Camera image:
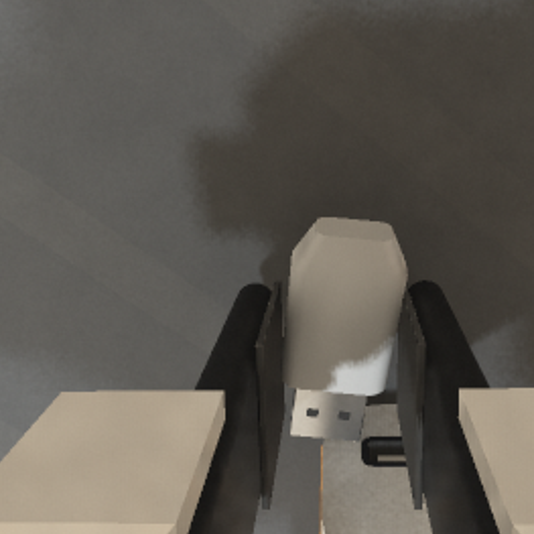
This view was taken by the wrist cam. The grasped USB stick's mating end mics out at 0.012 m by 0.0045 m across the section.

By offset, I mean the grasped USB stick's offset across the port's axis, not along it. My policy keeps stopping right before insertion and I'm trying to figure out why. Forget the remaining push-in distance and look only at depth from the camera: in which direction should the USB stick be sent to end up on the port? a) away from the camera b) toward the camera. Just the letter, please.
b
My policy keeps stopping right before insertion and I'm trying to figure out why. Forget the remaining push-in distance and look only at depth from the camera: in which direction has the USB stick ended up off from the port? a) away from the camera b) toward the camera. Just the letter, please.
a
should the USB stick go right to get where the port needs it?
yes
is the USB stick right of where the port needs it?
no
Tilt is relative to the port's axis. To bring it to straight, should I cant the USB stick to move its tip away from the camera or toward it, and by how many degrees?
Tip toward the camera, 2°
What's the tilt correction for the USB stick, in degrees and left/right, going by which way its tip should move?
7° right
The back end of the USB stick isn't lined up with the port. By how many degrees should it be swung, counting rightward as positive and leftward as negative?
-7°
